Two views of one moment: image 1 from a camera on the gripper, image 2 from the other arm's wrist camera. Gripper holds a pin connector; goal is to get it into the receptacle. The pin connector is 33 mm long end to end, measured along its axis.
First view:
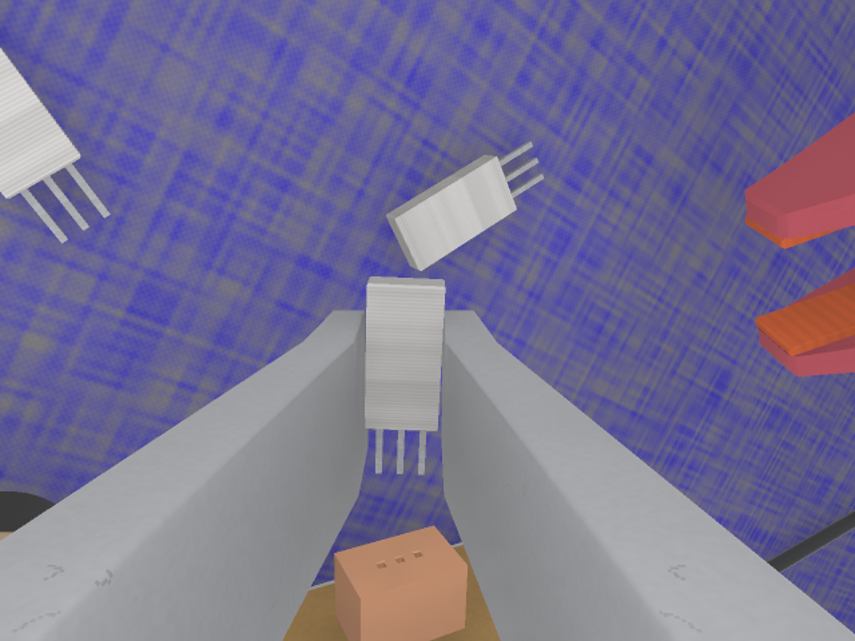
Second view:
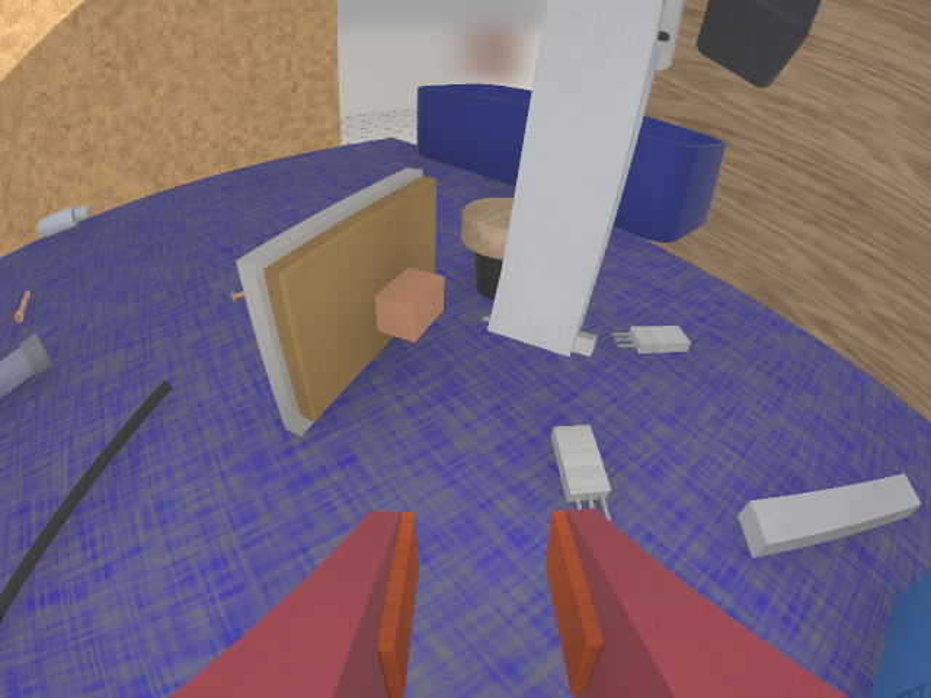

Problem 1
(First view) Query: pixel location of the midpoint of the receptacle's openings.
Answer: (400, 559)

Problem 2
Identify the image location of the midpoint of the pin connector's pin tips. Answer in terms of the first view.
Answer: (399, 472)

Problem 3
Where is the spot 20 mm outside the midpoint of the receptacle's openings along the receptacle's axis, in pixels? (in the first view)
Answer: (401, 457)

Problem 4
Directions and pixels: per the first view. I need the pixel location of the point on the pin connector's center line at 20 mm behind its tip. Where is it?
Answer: (403, 359)

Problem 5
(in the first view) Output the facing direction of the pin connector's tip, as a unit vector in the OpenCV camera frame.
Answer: [-0.04, 0.95, 0.32]

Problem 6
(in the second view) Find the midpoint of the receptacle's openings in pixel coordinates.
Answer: (429, 308)

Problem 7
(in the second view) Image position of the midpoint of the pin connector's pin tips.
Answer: (486, 317)

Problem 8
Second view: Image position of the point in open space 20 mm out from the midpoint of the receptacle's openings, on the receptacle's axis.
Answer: (489, 325)

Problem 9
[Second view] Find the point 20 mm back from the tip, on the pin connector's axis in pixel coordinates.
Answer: (551, 334)

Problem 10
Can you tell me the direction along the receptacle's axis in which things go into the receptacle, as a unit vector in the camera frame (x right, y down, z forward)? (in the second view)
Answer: [-0.91, -0.28, 0.29]

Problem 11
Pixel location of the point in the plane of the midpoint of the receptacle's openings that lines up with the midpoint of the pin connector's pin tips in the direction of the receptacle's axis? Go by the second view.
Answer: (431, 301)

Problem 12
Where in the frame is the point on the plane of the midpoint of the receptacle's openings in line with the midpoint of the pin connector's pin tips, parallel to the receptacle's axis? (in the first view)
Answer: (398, 567)

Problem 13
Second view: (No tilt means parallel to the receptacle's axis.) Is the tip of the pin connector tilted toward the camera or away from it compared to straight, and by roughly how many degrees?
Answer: Away from the camera, 1.5°

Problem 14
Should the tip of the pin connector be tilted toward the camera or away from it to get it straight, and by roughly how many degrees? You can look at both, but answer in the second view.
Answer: Toward the camera, 1.5°

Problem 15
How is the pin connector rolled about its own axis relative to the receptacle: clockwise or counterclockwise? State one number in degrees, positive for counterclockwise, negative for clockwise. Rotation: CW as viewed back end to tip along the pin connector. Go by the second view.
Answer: -26.6

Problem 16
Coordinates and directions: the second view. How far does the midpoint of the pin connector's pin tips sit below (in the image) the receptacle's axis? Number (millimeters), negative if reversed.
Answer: -2

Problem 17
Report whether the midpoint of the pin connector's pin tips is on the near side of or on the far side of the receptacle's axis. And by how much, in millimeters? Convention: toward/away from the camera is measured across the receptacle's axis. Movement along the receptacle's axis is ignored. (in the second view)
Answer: 0 mm
